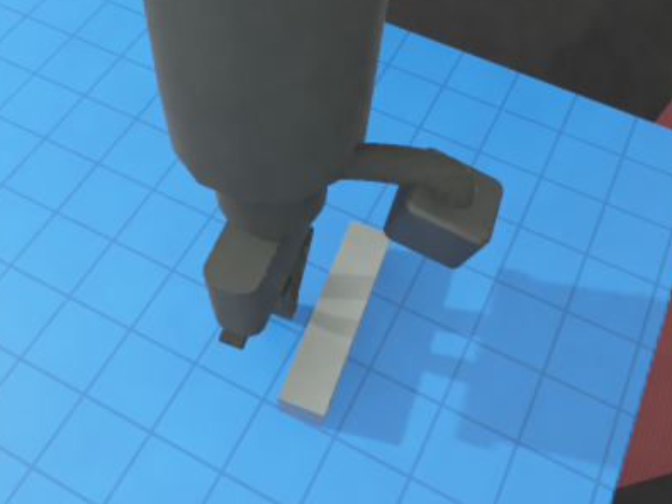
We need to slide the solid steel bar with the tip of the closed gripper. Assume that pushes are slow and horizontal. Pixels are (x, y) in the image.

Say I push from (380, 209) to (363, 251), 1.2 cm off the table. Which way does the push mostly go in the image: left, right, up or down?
down

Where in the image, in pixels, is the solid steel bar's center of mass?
(336, 319)

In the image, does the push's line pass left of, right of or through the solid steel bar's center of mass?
Through it

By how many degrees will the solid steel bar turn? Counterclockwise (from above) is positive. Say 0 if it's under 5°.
0
